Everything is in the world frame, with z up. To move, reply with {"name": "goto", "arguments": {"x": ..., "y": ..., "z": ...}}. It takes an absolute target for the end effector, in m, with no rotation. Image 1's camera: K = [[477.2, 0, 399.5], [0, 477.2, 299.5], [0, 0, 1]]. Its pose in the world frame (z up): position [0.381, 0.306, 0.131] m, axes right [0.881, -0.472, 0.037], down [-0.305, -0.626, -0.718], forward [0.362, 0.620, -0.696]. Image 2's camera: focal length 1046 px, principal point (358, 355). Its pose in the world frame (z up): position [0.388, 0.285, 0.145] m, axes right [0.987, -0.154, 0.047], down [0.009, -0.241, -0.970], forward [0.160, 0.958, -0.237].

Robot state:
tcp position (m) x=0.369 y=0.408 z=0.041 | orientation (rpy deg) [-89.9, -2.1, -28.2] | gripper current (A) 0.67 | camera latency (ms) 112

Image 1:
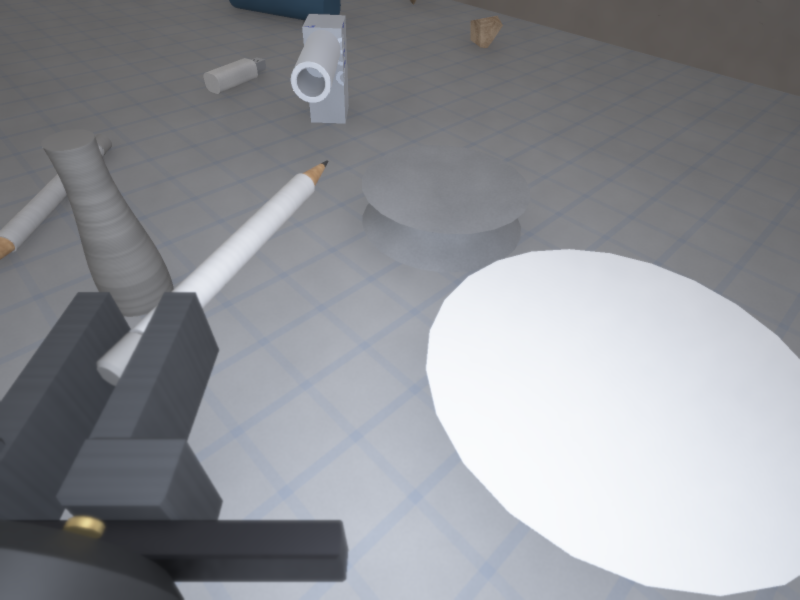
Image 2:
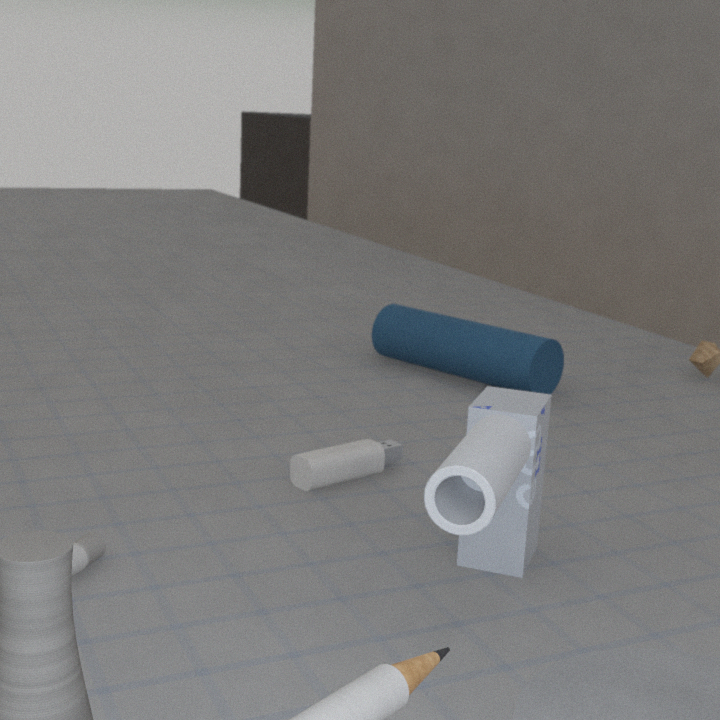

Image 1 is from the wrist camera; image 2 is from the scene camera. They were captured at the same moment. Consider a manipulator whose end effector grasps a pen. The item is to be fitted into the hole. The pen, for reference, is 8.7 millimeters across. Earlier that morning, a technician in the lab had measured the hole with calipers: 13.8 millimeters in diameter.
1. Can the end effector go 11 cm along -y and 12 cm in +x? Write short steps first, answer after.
Now at x=0.369 y=0.408 z=0.041
Move by x=0.120 y=-0.110 z=0.000
x: 0.369 + 0.120 = 0.489
y: 0.408 - 0.110 = 0.298
z: 0.041 + 0.000 = 0.041
=> {"name": "goto", "arguments": {"x": 0.489, "y": 0.298, "z": 0.041}}
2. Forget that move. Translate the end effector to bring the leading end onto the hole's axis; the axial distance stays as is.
{"name": "goto", "arguments": {"x": 0.356, "y": 0.415, "z": 0.045}}
